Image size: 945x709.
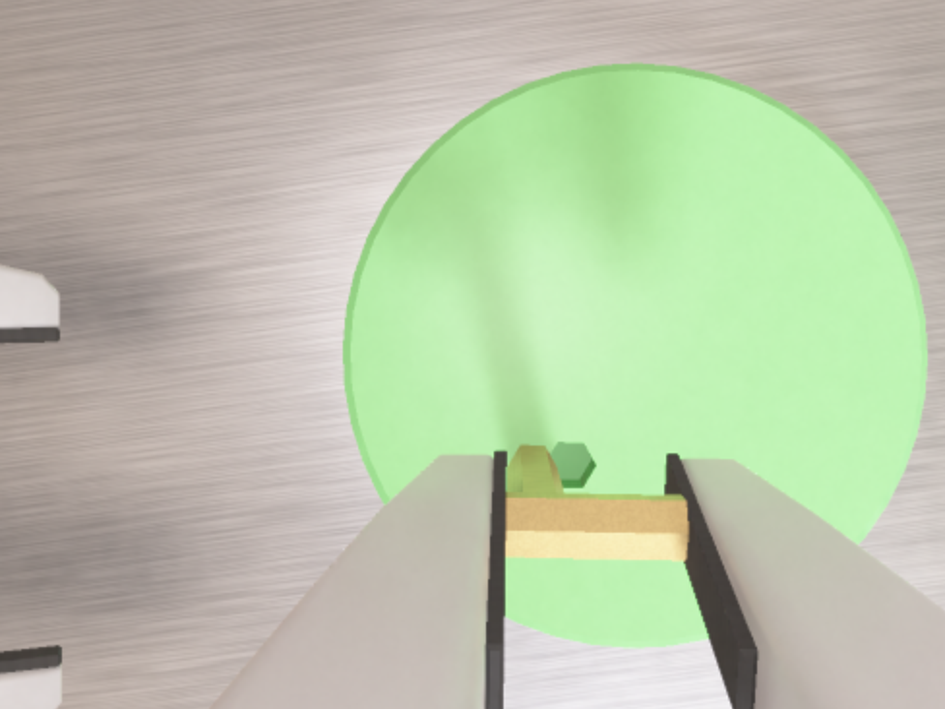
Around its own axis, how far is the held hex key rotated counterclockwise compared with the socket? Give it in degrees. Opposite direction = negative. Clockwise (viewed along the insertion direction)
0

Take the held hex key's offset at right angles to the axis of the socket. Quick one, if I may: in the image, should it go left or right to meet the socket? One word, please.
right

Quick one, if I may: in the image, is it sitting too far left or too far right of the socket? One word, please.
left

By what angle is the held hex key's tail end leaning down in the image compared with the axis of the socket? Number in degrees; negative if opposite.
0
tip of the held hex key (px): (532, 466)
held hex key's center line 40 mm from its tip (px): (540, 527)
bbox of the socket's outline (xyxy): [545, 442, 595, 488]
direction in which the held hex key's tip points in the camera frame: [0.02, 0.02, 1.00]
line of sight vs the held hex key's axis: 8 degrees
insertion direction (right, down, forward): [0.01, 0.03, 1.00]
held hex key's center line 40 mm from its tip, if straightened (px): (541, 523)
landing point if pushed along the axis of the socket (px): (531, 465)
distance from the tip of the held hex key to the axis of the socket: 5.0 mm
